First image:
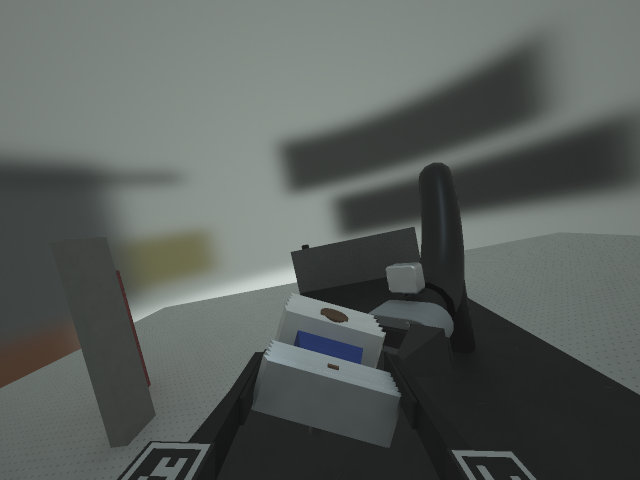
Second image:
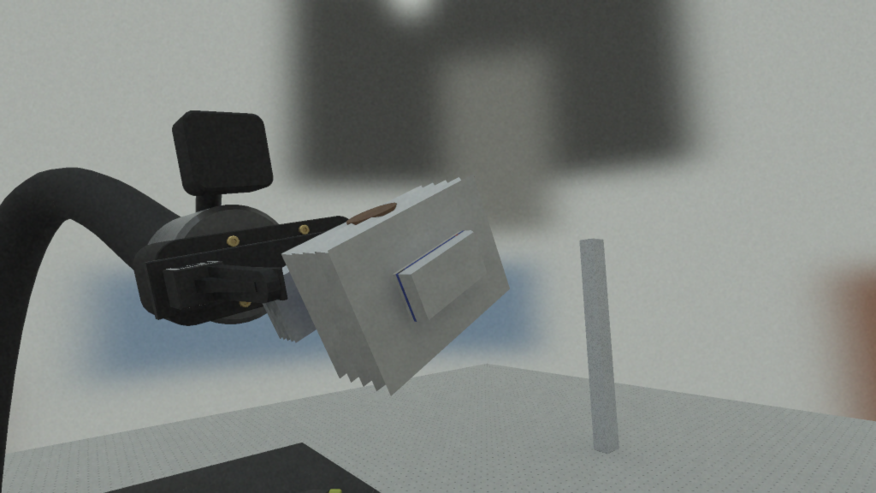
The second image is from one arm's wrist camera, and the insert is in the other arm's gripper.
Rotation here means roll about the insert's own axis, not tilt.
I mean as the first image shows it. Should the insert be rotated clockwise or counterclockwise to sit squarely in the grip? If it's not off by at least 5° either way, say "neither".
Counterclockwise
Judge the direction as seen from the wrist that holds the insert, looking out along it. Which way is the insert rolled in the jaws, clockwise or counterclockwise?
Clockwise
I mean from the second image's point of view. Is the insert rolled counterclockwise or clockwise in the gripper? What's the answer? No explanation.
Counterclockwise
